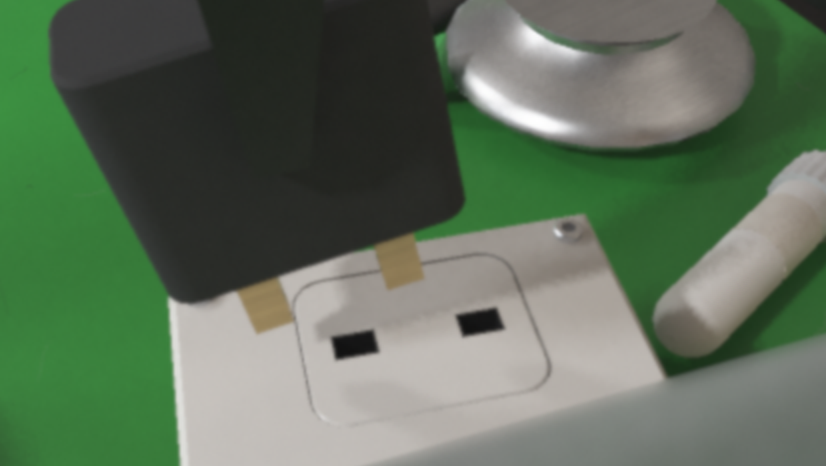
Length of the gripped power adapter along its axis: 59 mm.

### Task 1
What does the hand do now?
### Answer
Swing the gripped power adapter's top 9° right, pivoting on its leading end. Roll it 3° clockwise, as seen from its top. Shift the gripped power adapter 12.8 mm right and 1.8 mm away from the camera. Then push it straight in.
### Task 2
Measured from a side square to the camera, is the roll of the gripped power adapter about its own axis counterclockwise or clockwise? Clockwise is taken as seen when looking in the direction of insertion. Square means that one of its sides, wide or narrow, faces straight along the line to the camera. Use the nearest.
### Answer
clockwise
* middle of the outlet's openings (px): (418, 333)
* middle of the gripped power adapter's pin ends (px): (339, 299)
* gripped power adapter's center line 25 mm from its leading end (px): (300, 190)
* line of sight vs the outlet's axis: 40°
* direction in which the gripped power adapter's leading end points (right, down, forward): [0.18, 0.68, 0.72]
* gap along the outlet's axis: 11.8 mm
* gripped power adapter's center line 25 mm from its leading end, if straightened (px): (328, 184)
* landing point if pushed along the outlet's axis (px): (343, 345)
